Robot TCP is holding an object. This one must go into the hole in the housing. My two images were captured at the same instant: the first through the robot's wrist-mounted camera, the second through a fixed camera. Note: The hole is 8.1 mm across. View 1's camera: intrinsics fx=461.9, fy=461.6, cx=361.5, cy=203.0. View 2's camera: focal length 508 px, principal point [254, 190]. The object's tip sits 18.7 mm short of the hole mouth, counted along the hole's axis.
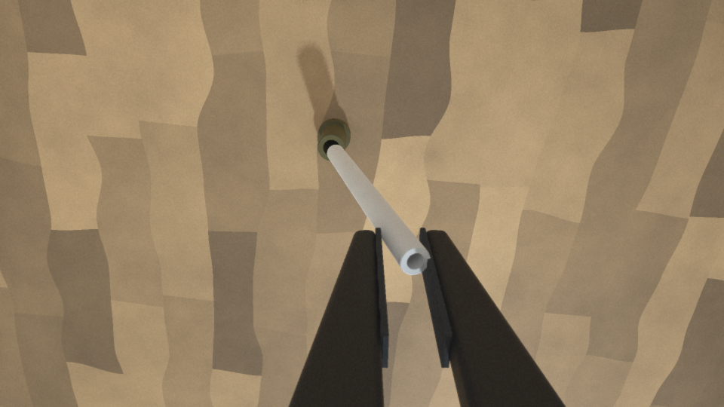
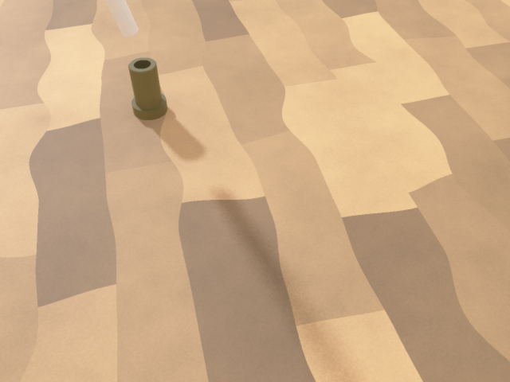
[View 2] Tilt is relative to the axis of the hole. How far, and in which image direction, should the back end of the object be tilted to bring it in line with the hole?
13° to the right

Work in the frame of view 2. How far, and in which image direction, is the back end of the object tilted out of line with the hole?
13° to the left

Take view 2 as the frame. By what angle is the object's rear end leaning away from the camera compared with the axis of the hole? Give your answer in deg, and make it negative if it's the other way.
-3

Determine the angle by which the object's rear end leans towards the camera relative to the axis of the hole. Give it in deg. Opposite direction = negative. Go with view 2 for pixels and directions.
3

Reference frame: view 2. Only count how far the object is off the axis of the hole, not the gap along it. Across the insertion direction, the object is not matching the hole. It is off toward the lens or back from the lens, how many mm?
Toward the lens, 3.2 mm.

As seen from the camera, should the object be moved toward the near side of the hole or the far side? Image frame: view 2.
far

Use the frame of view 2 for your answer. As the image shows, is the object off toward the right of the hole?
No
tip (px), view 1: [335, 152]
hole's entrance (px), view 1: [331, 148]
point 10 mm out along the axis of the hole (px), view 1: [330, 153]
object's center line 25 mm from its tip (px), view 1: [347, 169]
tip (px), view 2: [130, 31]
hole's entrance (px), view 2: [142, 64]
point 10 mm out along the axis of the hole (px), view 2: [138, 45]
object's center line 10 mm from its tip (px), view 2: [121, 12]
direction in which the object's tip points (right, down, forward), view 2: [0.21, 0.61, 0.76]
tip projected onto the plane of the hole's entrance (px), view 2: [137, 68]
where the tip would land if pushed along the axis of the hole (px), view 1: [337, 142]

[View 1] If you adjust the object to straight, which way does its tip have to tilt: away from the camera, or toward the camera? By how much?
Toward the camera, 4 degrees

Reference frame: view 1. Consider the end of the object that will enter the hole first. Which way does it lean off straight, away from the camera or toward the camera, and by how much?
Away from the camera, 4°

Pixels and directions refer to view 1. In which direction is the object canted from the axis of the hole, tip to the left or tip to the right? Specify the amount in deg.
left, 13°

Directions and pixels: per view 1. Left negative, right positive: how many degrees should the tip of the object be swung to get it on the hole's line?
13°
